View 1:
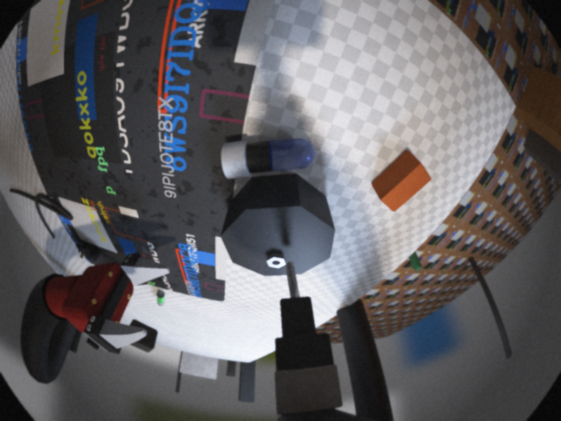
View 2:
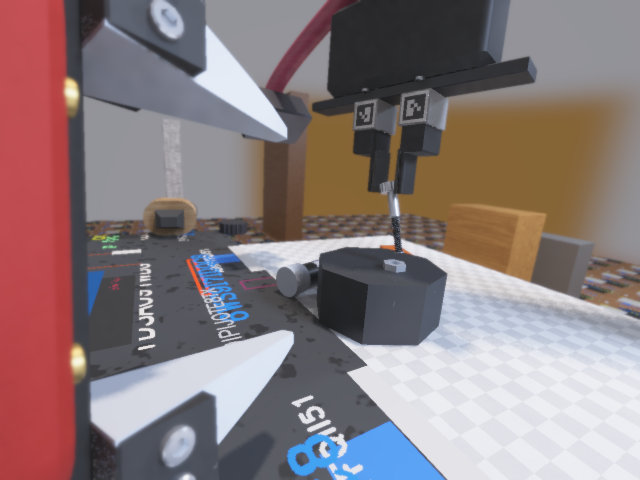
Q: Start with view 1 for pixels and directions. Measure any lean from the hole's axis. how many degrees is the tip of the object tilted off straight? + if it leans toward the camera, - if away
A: -18°
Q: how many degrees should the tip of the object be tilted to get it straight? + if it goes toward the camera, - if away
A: +18°
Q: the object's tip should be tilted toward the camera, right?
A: yes
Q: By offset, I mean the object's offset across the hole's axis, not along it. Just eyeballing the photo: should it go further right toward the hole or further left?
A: It should go further left.
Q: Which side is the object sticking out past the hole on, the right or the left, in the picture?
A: right
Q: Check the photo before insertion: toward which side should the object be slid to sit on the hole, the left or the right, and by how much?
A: The left, 9.1 mm
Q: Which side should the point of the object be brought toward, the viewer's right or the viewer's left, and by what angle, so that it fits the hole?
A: The viewer's right, 4°
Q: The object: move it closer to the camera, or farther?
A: Farther
